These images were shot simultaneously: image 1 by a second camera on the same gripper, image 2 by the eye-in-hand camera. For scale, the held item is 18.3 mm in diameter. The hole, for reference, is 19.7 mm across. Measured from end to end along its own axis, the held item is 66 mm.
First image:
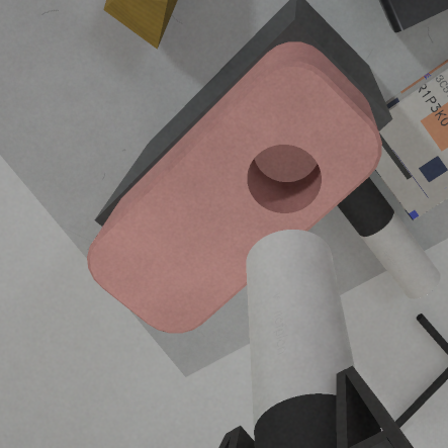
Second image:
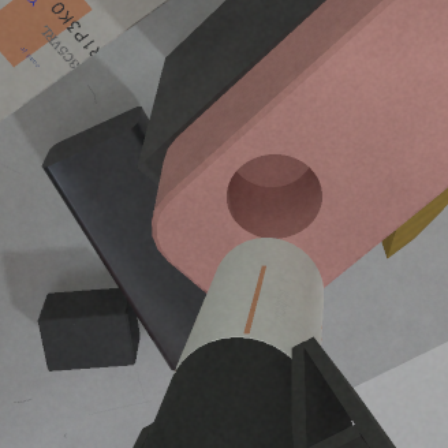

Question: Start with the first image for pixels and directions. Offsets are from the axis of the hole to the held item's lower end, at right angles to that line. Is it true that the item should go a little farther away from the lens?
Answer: No
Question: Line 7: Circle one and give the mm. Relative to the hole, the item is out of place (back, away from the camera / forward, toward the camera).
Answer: Back, away from the camera, 3 mm
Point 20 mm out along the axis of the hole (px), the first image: (281, 212)
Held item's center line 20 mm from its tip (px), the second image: (256, 344)
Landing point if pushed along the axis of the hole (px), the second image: (264, 182)
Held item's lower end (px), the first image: (289, 260)
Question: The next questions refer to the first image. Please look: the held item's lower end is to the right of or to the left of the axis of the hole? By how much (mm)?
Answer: Right, 2 mm
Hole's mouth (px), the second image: (274, 197)
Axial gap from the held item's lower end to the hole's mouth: 36 mm
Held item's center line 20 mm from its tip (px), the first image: (298, 336)
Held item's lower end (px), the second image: (268, 291)
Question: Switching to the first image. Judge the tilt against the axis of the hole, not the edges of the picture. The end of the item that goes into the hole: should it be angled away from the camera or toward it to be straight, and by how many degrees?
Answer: Away from the camera, 14.4°
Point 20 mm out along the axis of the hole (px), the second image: (277, 252)
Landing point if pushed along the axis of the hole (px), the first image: (292, 191)
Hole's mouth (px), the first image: (284, 179)
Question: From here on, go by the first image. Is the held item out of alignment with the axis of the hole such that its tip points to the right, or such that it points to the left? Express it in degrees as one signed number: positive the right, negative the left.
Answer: -7.2
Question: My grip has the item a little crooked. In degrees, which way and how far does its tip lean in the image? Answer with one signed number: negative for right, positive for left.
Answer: 7.2°
